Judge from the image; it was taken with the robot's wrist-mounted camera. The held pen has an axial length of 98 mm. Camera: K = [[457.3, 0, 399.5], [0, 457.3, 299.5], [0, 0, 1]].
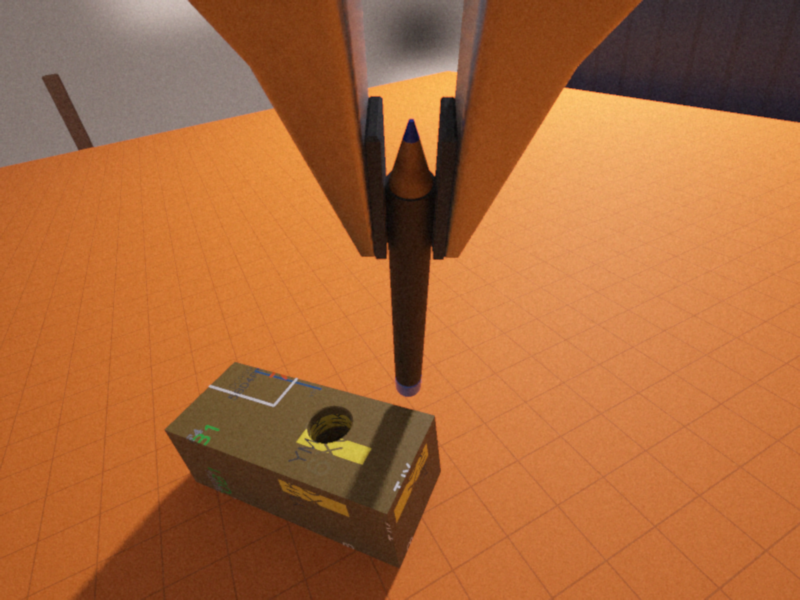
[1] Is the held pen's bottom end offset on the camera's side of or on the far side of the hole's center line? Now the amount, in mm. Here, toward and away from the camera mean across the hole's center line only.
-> Far side, 4.3 mm

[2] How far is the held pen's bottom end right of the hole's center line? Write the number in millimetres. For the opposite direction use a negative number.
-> 26.3

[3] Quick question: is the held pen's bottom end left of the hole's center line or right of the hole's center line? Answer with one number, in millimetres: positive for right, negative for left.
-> 26.3

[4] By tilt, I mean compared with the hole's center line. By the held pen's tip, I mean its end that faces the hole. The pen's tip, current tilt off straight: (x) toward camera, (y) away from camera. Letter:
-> y

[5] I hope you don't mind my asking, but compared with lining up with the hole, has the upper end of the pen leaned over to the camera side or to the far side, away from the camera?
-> Camera side
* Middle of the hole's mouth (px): (329, 424)
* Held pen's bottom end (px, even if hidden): (408, 386)
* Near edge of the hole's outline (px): (331, 442)
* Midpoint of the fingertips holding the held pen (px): (409, 240)
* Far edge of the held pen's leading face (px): (405, 377)
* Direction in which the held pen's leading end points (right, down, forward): [0.01, 0.52, 0.85]
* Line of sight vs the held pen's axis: 21.0 degrees
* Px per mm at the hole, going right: 3.3
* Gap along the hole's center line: 3.4 mm
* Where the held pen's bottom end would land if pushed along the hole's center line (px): (409, 393)
